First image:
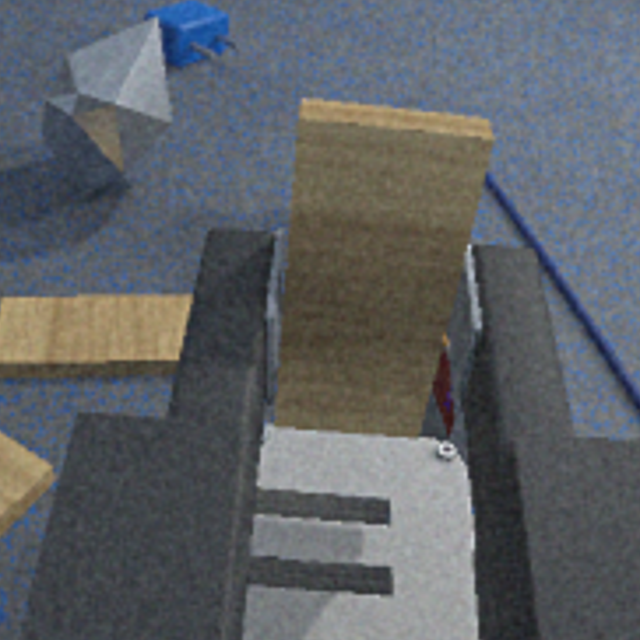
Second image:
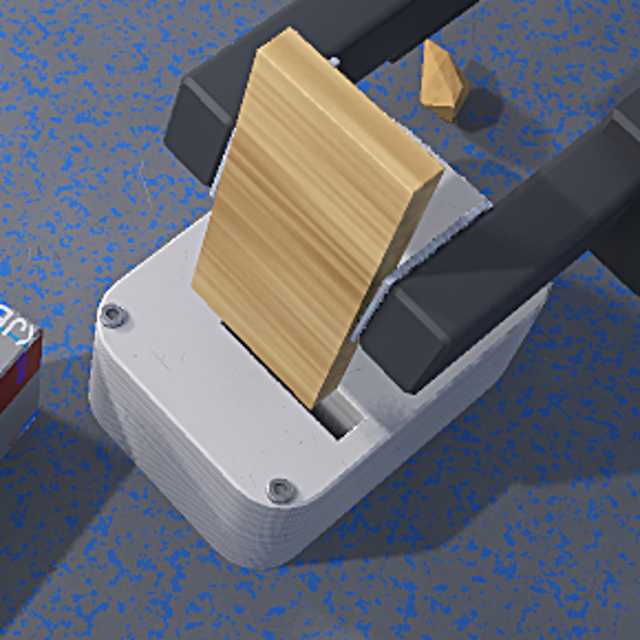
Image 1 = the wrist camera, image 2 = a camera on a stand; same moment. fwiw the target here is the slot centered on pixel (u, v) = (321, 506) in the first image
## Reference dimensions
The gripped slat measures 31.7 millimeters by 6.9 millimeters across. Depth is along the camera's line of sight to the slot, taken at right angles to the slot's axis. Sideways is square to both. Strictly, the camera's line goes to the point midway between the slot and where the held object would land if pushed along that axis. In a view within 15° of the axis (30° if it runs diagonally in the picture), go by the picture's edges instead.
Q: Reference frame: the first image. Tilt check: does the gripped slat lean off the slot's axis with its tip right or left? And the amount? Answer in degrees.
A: 1° right
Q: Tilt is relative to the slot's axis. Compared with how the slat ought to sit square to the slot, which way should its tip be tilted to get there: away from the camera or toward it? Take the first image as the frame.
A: Toward it
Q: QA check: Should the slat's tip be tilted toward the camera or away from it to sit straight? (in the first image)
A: The tip should be tilted 2° toward the camera.
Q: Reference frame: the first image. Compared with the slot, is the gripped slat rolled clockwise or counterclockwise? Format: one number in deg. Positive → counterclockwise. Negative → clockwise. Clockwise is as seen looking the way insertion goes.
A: 0
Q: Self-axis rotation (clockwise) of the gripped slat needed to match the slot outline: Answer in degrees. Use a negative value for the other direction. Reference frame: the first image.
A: 0
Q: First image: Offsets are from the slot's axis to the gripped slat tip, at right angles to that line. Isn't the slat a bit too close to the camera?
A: No
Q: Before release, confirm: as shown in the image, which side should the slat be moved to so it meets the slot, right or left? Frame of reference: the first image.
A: Left
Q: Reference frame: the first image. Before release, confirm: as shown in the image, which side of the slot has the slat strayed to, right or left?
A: Right
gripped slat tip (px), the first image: [347, 422]
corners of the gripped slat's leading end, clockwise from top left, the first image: [276, 404], [416, 415], [418, 439], [274, 428]
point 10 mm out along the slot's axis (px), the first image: [326, 481]
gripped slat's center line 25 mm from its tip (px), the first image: [359, 342]
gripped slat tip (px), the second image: [262, 337]
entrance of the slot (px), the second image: [292, 369]
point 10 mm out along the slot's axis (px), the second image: [300, 347]
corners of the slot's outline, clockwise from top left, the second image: [220, 322], [248, 300], [366, 417], [338, 441]
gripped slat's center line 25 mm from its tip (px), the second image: [286, 273]
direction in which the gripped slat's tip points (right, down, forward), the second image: [-0.03, 0.52, 0.85]
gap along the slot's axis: 20.8 mm
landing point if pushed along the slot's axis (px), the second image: [248, 383]
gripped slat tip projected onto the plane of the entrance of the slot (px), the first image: [336, 478]
